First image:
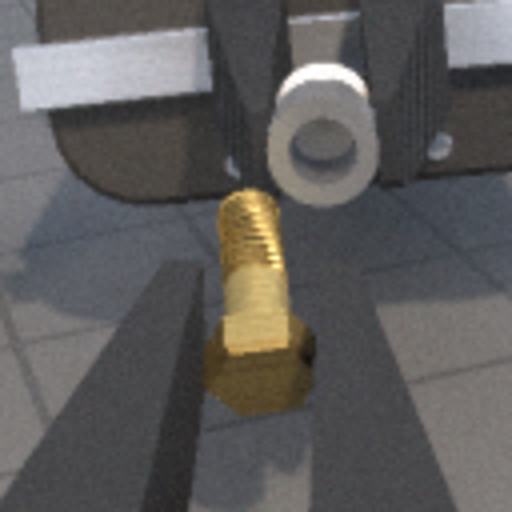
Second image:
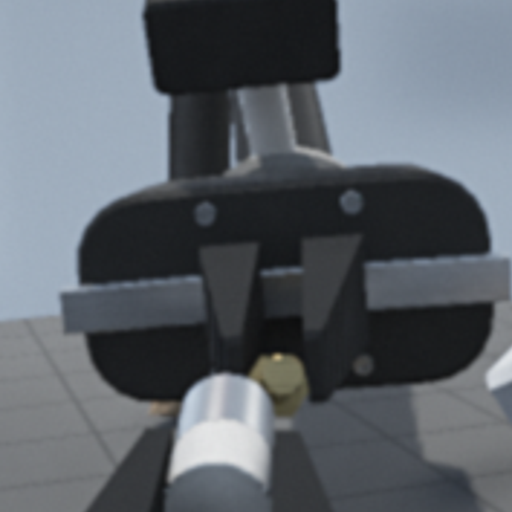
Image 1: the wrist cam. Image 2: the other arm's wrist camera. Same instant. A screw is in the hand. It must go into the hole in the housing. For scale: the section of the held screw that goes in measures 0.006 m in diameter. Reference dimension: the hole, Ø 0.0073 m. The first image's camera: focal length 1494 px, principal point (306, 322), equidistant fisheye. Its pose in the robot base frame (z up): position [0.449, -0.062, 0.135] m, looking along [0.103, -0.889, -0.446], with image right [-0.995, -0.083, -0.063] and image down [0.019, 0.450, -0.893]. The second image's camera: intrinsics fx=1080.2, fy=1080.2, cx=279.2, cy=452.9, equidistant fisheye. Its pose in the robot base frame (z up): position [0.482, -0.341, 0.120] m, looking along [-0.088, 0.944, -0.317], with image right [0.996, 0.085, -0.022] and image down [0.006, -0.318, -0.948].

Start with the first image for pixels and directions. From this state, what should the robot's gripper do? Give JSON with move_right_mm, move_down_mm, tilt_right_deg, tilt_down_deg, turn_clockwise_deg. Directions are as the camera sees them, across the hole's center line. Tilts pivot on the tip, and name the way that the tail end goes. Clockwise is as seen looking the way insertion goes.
{"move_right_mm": 6.9, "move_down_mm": -2.0, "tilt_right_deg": -6, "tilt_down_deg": -28, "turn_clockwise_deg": 0}

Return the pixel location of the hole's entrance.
(322, 152)

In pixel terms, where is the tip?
(248, 211)

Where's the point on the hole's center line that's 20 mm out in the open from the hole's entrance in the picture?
(321, 196)

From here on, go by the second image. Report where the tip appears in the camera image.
(283, 374)

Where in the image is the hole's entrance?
(227, 417)

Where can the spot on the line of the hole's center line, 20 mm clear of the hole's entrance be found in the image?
(234, 360)

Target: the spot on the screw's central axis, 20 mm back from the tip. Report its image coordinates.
(276, 388)

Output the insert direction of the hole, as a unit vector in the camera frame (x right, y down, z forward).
[-0.01, 0.45, -0.89]

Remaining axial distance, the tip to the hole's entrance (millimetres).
17.9 mm

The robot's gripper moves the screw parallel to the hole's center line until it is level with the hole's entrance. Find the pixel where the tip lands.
(283, 428)

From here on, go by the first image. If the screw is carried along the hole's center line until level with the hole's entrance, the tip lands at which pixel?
(257, 170)

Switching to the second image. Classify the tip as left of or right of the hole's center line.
right

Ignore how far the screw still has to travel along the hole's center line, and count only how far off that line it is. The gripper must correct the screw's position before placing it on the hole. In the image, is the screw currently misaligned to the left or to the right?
To the right
